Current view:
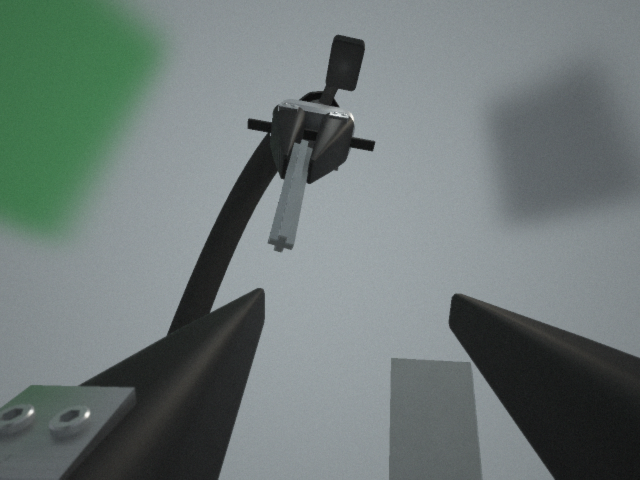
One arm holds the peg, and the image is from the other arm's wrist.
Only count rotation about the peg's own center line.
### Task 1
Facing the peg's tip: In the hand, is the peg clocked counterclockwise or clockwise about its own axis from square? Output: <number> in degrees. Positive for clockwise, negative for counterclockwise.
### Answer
+11

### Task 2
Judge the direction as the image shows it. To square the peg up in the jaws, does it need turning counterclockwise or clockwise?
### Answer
Counterclockwise

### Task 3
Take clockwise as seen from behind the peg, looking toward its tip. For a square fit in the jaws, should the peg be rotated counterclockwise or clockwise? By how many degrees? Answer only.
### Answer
11 degrees clockwise

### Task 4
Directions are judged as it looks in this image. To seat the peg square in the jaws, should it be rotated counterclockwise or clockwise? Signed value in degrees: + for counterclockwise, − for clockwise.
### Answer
+11
